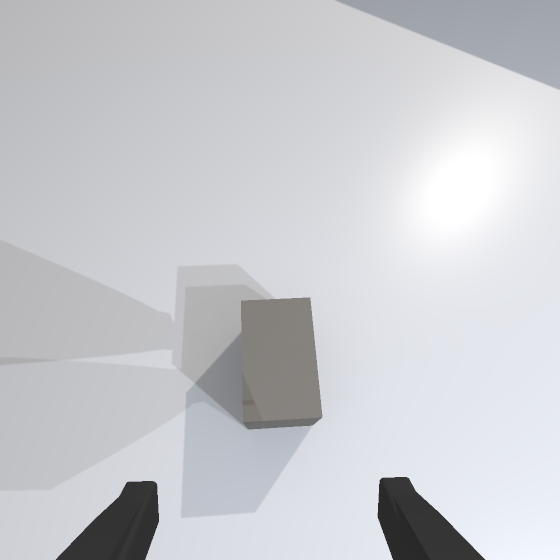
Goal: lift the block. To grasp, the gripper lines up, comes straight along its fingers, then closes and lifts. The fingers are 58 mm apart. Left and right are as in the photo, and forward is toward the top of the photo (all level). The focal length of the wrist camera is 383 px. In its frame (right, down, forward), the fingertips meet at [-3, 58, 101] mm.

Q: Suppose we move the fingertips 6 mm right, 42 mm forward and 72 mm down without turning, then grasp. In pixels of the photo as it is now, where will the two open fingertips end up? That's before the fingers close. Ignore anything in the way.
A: [223, 386] and [343, 385]

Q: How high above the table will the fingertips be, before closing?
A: 9 mm

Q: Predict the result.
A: It's held firmly, and lifts cleanly.

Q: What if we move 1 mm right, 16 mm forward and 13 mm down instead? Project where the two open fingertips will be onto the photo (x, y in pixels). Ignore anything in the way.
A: [179, 439] and [365, 436]

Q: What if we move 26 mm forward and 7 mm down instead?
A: [176, 402] and [362, 400]

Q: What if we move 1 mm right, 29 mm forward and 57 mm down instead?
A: [205, 412] and [339, 410]

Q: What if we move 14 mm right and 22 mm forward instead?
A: [219, 412] and [418, 410]

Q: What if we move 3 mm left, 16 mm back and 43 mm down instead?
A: [175, 542] and [341, 539]

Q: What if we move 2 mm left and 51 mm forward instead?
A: [173, 316] and [353, 315]
